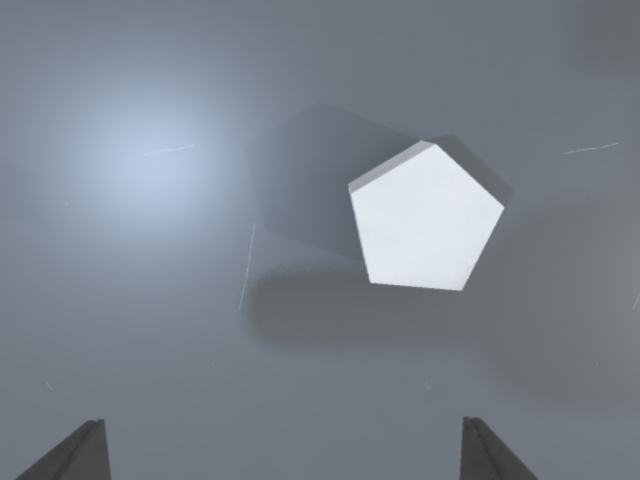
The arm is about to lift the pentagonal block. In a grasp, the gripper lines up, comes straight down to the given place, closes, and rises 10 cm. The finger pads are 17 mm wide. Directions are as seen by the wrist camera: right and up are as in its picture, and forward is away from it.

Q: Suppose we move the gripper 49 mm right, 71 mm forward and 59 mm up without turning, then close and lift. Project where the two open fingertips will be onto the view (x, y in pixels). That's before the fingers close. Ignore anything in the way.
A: [318, 215] and [542, 213]

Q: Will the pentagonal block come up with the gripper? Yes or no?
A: Yes
